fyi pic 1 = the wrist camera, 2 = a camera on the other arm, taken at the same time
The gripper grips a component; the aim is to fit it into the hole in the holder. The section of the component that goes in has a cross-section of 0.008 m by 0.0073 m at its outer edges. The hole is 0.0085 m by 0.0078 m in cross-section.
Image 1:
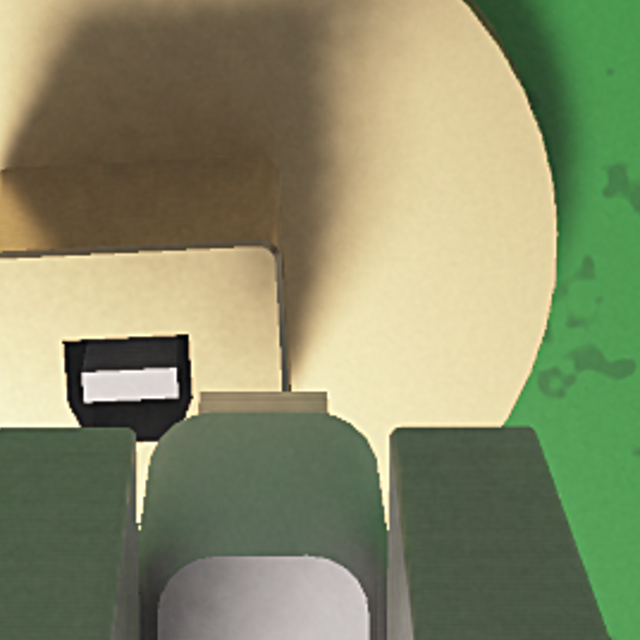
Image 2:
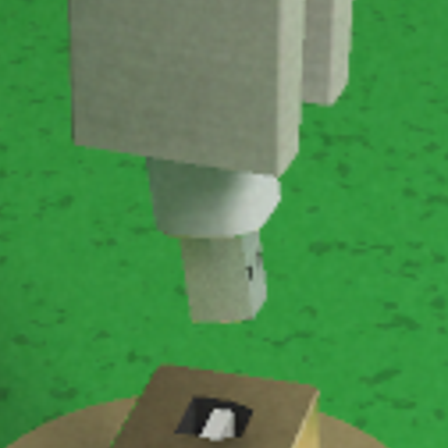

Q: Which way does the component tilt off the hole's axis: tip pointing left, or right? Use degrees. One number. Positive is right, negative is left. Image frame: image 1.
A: +1

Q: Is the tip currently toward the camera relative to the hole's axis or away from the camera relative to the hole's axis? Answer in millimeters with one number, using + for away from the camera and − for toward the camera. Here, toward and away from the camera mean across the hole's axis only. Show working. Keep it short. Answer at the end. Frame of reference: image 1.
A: Image 1: tip at [263, 446], hole at [129, 390]
Image 2: tip at [231, 307], hole at [216, 418]
Let g be the gap along the axis, d the offset away from image 1's camera, and s the offset to the right in image 1
s ≈ 9.0 mm
In image 1 it looks 2.4 mm out along the axis: 0.45 g + 0.89 d - 0.06 s = 2.4
In image 2 it looks 13.1 mm out along the axis: 0.84 g - 0.2 d + 0.5 s = 13.1
Solving: g = 9.8 mm, d = -1.7 mm
Answer: -1.7

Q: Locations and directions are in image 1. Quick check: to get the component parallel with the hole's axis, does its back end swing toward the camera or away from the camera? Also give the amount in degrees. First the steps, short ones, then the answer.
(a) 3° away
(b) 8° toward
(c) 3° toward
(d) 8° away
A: If it were straight, the component would be seen about 28° from end-on
It's seen about 20° from end-on
Its back end leans 28 - 20 = 8° toward the camera, so its tip points away from the camera
Answer: d

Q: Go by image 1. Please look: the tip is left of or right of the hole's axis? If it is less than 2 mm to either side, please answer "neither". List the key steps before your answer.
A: Tip at [263, 446], hole at [129, 390]
Gap along the axis ≈ 9.8 mm
Pushed straight in, it lands at [263, 376]
Its miss has a component of 132.8 px right
Scale that way ≈ 14.83 px/mm
Offset = 132.8 / 14.83 = 9.0 mm
Answer: right

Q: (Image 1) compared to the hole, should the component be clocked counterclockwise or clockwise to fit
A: counterclockwise

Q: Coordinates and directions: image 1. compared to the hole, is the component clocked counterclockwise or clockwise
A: clockwise
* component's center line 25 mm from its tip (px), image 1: [263, 614]
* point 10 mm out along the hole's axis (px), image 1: [120, 462]
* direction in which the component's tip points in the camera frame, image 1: [-0.01, -0.11, 0.99]
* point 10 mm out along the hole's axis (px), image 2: [215, 344]
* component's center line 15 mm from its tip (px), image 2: [215, 191]
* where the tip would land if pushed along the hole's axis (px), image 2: [231, 378]

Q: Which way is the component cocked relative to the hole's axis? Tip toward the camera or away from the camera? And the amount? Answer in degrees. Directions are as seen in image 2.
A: toward, 2°

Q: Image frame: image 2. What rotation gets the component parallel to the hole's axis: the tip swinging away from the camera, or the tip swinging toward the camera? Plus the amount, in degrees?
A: away, 2°
